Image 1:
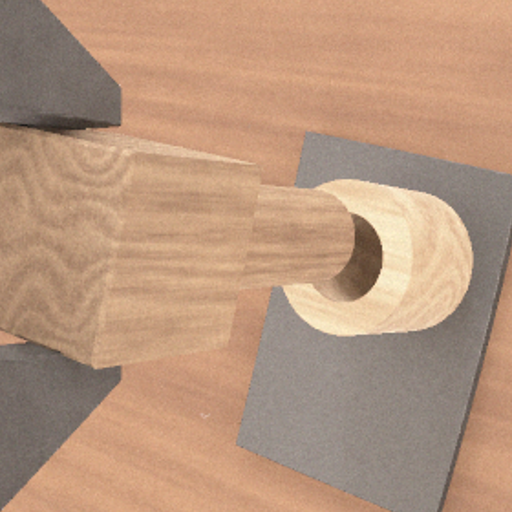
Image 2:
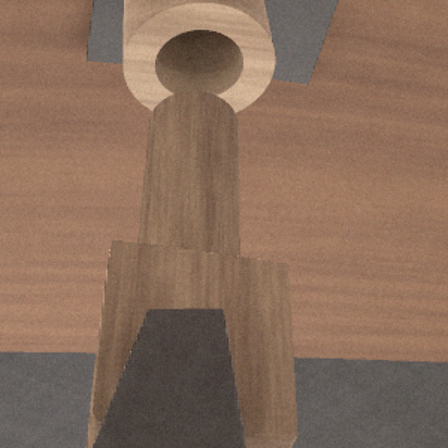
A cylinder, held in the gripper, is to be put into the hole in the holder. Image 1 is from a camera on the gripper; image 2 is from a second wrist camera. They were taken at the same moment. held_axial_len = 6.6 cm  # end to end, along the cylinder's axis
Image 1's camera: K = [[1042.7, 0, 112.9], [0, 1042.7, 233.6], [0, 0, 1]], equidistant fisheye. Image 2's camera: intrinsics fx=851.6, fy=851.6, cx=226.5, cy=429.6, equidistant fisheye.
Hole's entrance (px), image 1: (342, 257)
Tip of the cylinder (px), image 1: (312, 236)
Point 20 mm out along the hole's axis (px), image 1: (278, 253)
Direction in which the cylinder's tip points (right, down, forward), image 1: [0.62, 0.00, 0.79]
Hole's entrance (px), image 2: (199, 65)
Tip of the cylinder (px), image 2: (193, 126)
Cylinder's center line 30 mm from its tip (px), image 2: (188, 255)
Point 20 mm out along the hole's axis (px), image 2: (206, 139)
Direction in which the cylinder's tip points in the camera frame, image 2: [0.00, -0.86, 0.52]
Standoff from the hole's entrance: 13.0 mm
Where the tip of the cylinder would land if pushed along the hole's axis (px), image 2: (189, 79)
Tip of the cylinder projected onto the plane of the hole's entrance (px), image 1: (352, 239)
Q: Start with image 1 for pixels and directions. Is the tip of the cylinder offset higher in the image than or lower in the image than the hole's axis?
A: Higher
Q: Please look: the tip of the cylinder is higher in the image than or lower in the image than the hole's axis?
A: Higher
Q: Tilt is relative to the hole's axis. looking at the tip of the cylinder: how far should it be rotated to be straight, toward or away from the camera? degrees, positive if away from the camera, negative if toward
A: -4.7°
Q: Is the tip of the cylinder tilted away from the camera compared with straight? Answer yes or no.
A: yes
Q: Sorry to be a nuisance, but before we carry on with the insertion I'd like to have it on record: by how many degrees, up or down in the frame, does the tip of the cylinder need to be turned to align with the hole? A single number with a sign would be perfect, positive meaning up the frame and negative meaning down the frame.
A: -2.5°
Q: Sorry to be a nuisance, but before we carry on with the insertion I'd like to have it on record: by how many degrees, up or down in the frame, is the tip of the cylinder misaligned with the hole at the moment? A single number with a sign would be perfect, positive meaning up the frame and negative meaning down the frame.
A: +2.5°
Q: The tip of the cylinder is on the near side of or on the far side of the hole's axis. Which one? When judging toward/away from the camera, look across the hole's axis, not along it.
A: Near side
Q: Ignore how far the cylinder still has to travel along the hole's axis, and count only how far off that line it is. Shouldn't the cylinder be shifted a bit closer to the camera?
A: No
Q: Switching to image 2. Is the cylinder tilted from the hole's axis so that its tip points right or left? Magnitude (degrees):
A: Right, 4.5 degrees
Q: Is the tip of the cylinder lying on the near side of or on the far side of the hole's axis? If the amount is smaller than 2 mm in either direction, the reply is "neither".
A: Far side
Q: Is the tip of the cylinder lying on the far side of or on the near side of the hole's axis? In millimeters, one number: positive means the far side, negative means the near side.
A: 3.0
